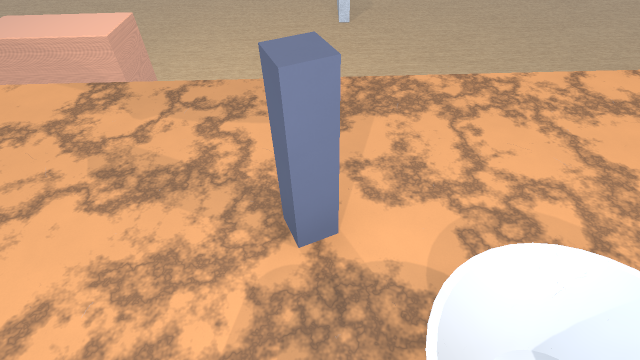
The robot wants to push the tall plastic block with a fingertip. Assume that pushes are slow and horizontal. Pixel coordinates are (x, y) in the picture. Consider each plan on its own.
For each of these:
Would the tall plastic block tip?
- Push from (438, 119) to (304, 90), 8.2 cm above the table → Yes.
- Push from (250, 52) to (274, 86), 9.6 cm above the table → Yes.
